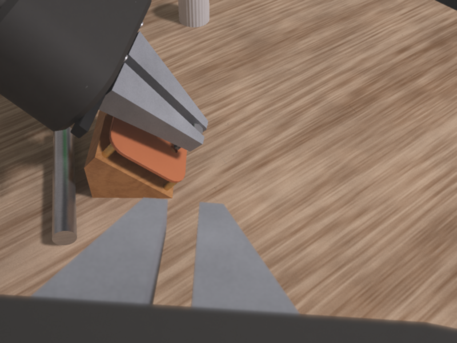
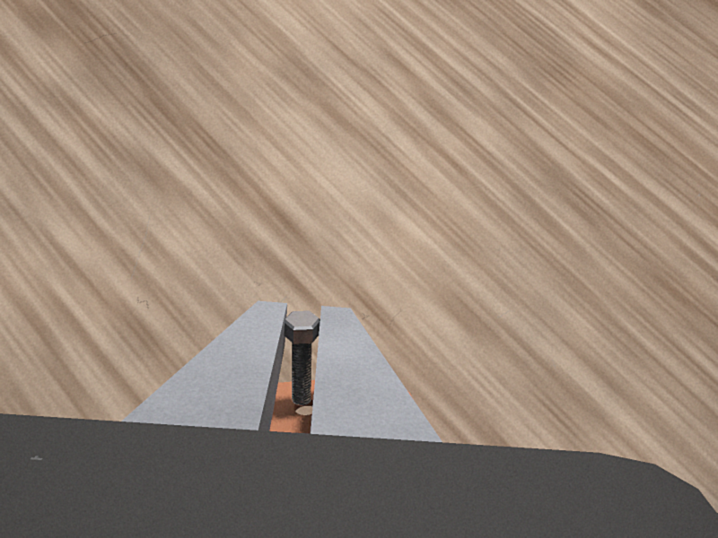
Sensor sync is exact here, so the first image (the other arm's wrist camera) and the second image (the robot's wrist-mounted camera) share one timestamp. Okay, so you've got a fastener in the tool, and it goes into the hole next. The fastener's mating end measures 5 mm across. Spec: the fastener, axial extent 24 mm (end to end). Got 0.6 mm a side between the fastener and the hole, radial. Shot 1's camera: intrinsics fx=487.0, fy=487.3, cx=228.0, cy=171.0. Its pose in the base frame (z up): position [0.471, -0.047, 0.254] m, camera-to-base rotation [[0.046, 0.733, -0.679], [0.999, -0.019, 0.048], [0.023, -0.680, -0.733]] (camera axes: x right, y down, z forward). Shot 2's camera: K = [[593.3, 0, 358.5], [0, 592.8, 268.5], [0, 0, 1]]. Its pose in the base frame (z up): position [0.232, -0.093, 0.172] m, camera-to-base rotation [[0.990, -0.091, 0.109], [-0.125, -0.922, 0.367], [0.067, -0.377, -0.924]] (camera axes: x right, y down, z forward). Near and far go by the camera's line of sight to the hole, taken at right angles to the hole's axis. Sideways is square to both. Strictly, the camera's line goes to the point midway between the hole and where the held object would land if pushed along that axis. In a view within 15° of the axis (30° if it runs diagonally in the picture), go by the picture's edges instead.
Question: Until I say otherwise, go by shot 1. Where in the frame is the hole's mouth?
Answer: [174, 149]

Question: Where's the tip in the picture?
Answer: [176, 146]

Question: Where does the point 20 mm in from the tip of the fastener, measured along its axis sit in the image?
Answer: [194, 131]

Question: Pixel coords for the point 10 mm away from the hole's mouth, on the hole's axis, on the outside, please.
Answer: [183, 141]

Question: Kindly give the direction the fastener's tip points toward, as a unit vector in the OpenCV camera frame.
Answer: [-0.66, 0.47, 0.58]

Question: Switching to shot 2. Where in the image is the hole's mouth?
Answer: [306, 406]

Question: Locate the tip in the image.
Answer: [301, 399]

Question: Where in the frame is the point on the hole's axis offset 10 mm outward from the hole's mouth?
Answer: [304, 375]

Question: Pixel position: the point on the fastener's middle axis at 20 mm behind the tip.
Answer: [301, 333]

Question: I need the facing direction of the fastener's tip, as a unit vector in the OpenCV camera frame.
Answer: [-0.05, 0.89, 0.46]

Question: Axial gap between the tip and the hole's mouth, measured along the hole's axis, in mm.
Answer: 2.0 mm

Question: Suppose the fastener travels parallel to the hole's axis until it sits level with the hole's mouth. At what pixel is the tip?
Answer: [301, 405]

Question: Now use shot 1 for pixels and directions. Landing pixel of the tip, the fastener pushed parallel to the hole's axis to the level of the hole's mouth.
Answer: [174, 148]

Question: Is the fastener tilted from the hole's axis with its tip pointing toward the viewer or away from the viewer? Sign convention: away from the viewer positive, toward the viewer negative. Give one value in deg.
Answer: +3

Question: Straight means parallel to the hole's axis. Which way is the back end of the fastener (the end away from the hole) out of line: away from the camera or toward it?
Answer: Toward it

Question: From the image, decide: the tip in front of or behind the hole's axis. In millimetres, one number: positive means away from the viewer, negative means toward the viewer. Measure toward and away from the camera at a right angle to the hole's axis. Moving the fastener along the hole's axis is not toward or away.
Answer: +1.2

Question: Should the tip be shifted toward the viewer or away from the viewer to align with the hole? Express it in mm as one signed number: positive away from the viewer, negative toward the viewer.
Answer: -1.2
